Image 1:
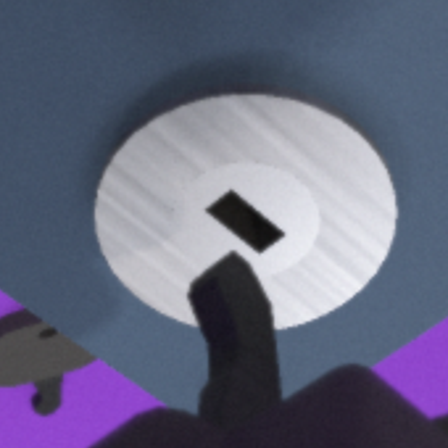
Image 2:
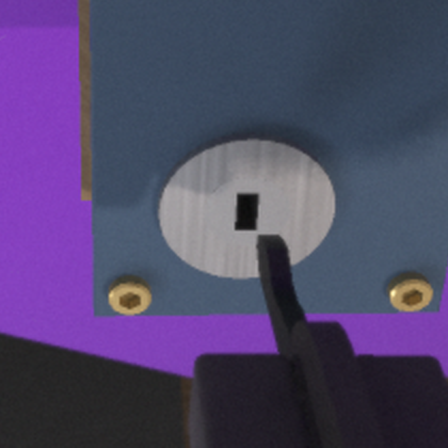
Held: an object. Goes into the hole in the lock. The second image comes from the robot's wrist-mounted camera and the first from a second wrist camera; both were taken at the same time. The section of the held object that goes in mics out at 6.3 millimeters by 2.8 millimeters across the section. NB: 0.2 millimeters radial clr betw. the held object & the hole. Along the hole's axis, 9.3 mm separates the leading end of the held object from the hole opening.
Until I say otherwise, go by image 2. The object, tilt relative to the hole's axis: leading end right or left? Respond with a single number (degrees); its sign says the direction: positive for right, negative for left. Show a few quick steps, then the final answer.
Leading end at [267, 240]
20 mm back along its center line: [301, 367]
If it were straight, that would be at [297, 363]
The difference has a component of 3.2 px right
At about 8.81 px/mm, that's 3.2 / 8.81 = 0.4 mm
Its rear end leans asin(0.4 / 20) = 1° that way, so its leading end points left
So: -1
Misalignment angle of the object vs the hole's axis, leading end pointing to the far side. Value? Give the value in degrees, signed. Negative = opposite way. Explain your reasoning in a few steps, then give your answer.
Leading end at [267, 240]
20 mm back along its center line: [301, 367]
If it were straight, that would be at [297, 363]
The difference has a component of 4.7 px to the far side
At about 6.24 px/mm, that's 4.7 / 6.24 = 0.8 mm
Its rear end leans asin(0.8 / 20) = 2° that way, so its leading end points to the near side
So: -2
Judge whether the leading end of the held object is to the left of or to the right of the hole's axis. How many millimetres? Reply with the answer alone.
Right, 1.9 mm
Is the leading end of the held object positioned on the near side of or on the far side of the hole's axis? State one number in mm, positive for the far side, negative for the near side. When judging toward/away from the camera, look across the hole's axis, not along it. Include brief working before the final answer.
Image 2: leading end at [267, 240], hole at [246, 211]
Image 1: leading end at [228, 266], hole at [245, 222]
Let g be the gap along the axis, d the offset away from image 2's camera, and s the offset to the right in image 2
s ≈ 1.9 mm
In image 2 it looks 4.0 mm out along the axis: 0.67 g + 0.75 d - 0.01 s = 4.0
In image 1 it looks -1.4 mm across the axis (right is positive): 0.84 d + 0.55 s = -1.4
Solving: g = 9.3 mm, d = -2.9 mm
So: -2.9
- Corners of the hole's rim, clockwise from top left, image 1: [203, 209], [231, 188], [287, 234], [259, 254]
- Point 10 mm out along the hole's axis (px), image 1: [247, 302]
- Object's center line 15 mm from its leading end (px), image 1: [237, 415]
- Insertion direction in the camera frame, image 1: [-0.01, -0.58, 0.82]
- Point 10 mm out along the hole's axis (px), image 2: [258, 262]
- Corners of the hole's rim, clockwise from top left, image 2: [237, 193], [259, 192], [256, 229], [234, 230]
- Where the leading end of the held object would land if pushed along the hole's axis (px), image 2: [256, 193]
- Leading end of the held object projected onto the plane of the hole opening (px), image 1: [228, 192]
